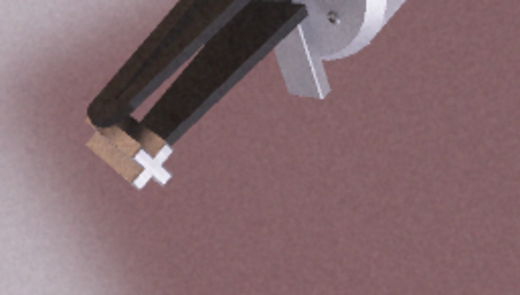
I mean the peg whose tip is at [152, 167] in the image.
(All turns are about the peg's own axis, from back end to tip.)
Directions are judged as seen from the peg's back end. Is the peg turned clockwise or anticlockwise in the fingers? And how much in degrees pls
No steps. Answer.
18° clockwise
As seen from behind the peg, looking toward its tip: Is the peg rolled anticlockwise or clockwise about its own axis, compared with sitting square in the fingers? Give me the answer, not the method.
Clockwise
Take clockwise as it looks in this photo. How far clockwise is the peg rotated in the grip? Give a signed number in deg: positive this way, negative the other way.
-18
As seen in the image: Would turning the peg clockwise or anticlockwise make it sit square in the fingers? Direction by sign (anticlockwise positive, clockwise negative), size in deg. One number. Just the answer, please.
-18
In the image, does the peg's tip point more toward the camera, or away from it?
Toward
